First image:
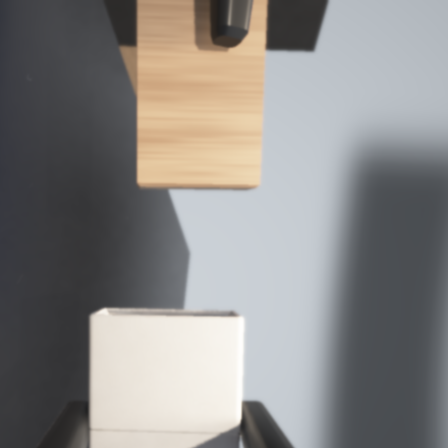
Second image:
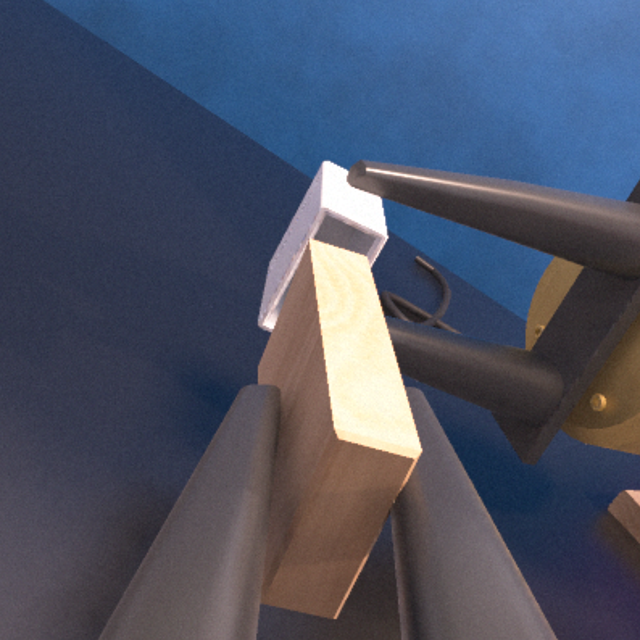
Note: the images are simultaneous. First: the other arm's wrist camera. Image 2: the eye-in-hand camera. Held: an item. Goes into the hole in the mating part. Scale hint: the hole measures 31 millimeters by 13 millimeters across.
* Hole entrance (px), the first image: (166, 312)
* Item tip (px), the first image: (196, 188)
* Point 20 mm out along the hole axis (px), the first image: (168, 230)
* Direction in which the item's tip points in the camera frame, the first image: [-0.01, 0.99, 0.15]
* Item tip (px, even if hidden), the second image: (310, 311)
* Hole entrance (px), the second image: (320, 282)
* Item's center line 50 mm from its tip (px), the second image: (331, 496)
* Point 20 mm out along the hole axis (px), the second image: (319, 322)
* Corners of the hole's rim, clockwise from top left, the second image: (326, 215), (376, 239), (315, 344), (267, 322)
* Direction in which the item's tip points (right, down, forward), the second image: [-0.06, -0.38, 0.92]
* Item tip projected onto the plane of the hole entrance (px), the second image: (314, 250)
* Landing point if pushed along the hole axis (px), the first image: (193, 311)
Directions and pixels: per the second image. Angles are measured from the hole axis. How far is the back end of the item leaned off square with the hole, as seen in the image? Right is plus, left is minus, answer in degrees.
5°
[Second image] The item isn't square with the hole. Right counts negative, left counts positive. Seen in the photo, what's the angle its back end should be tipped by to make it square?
5°
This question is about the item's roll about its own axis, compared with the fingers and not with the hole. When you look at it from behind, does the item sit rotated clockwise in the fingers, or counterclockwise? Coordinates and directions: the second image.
clockwise
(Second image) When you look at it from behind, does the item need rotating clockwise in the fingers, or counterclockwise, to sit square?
counterclockwise
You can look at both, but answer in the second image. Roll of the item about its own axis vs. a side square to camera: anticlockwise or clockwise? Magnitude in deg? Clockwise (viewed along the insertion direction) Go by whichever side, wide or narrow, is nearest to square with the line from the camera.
Clockwise, 26 degrees
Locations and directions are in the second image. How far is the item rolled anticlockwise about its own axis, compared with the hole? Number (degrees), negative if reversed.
6
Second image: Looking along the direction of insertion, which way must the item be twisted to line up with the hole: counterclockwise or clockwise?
clockwise
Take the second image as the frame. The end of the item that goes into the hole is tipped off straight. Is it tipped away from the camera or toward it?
toward
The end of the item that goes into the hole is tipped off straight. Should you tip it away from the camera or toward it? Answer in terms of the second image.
away
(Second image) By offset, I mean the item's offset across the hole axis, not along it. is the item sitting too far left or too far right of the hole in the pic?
too far left
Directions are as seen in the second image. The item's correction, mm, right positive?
1.9 mm
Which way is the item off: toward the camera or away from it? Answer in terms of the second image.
Toward the camera, 8.1 mm.
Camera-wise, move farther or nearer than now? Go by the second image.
Farther
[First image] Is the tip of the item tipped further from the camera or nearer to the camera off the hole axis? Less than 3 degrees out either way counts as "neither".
Further
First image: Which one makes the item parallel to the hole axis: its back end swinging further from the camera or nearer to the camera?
Further
